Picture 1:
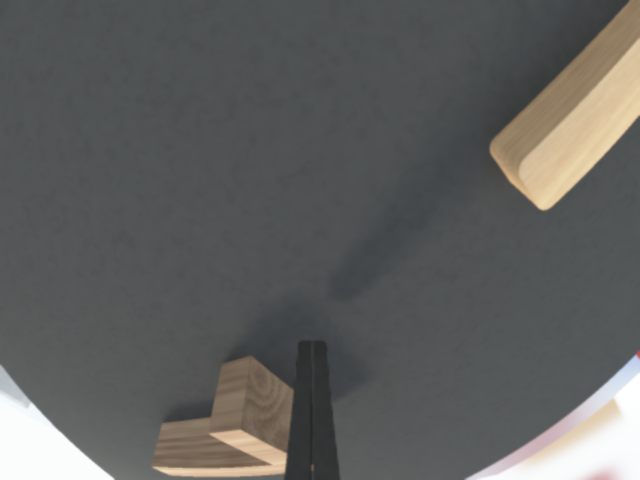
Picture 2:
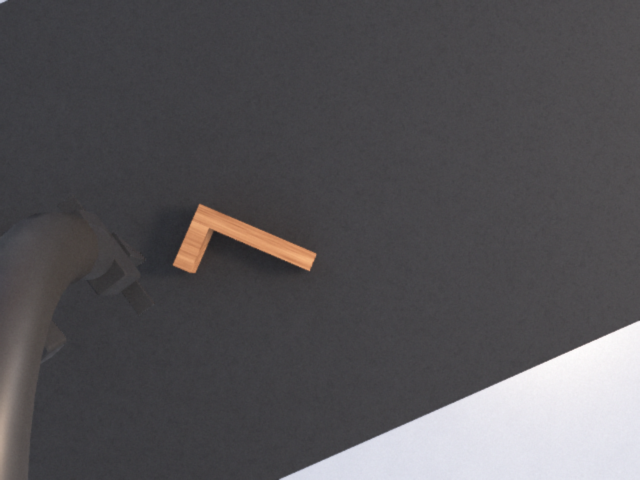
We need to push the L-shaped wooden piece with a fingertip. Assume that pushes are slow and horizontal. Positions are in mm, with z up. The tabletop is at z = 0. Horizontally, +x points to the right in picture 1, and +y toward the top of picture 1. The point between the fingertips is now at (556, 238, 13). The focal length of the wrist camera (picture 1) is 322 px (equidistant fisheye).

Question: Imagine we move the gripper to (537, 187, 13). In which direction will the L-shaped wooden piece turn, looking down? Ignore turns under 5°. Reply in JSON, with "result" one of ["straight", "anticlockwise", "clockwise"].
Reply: {"result": "straight"}
